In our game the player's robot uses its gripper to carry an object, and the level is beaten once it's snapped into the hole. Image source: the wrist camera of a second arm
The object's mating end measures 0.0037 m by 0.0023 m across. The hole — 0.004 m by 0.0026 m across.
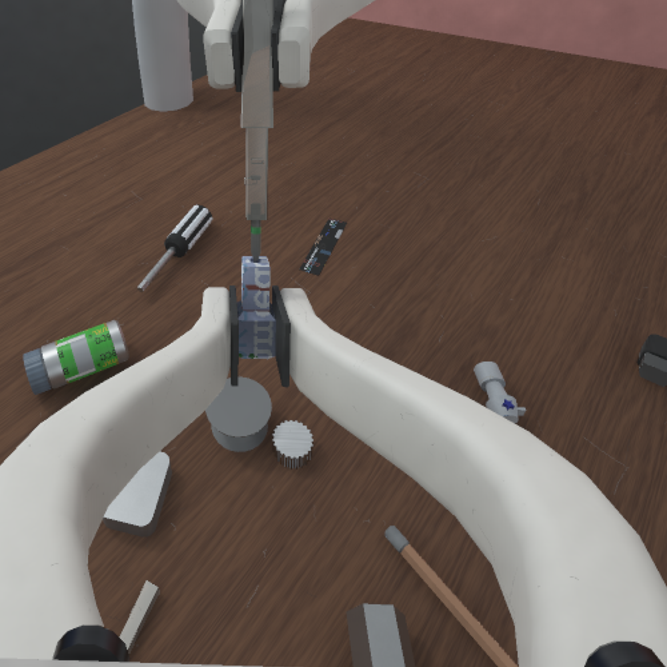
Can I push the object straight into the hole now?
Yes. It's lined up and straight, so push it straight in.
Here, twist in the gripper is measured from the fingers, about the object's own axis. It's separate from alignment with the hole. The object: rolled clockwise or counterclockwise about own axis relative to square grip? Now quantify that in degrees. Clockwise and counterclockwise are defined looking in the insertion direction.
Unclear from this view: somewhere between 1° counterclockwise and 42° counterclockwise. I'd look again from closer, or from another side.
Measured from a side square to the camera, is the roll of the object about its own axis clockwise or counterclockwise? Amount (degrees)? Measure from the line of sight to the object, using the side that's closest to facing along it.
Can't tell exactly from this view: somewhere between 19° clockwise and 22° counterclockwise. I'd look again from closer, or from another side.
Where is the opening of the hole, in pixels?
[255, 260]
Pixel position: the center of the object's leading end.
[255, 259]
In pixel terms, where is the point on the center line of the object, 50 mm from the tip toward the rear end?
[257, 47]
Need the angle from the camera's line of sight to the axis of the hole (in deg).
73°
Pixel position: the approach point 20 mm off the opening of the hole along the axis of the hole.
[256, 179]
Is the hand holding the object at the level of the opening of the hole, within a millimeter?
yes
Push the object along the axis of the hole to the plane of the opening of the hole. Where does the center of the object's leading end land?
[255, 260]
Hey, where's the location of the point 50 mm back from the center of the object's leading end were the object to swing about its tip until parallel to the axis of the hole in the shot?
[258, 47]
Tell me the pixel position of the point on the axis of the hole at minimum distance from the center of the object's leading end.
[255, 259]
